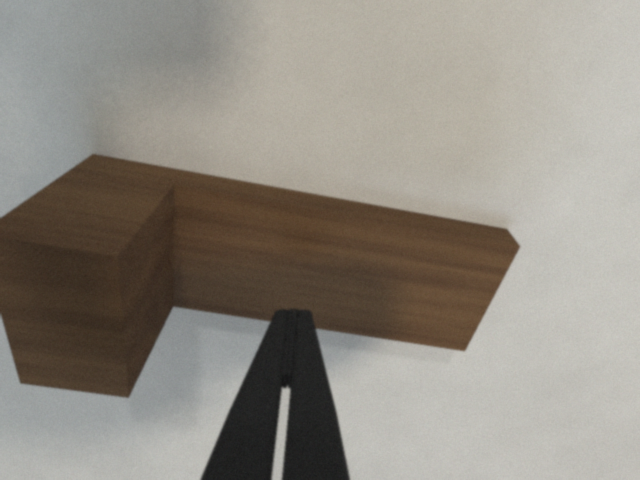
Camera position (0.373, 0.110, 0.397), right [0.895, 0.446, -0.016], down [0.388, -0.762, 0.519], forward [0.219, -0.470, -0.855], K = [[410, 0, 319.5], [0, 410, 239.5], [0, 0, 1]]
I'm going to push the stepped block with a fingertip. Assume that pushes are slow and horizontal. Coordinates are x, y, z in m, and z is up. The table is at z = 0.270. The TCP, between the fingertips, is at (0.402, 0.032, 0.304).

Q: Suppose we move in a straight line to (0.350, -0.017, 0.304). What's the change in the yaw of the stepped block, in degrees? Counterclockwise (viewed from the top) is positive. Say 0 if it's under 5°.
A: -13
